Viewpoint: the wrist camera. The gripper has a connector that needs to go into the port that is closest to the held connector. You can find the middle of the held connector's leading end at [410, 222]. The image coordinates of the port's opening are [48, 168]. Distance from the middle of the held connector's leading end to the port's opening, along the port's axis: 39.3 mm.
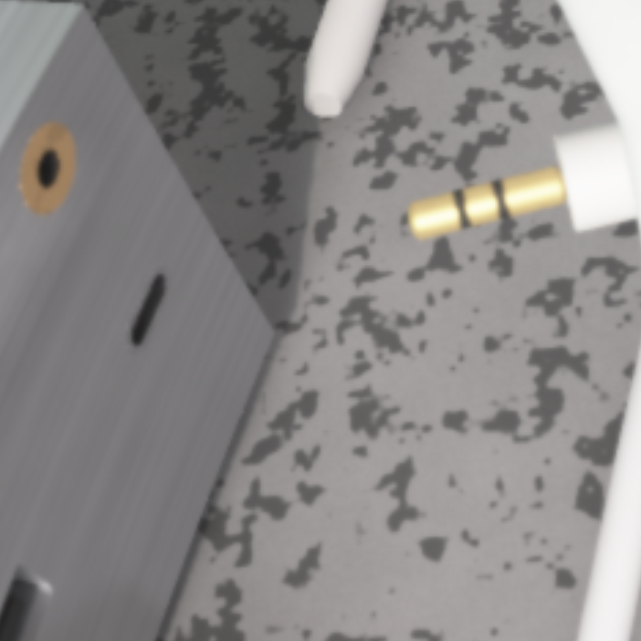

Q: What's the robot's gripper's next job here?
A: Swing the connector's tail end 24 degrees down in the image and 17 degrees closer to the camera, pivoting on its tip. Shift the connector 0.8 mm closer to the camera. Then push it straight in.
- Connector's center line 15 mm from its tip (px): [575, 180]
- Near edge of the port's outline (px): [37, 167]
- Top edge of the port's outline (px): [51, 148]
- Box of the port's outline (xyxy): [36, 148, 60, 188]
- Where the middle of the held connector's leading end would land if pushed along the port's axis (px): [52, 172]
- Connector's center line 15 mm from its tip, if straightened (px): [571, 249]
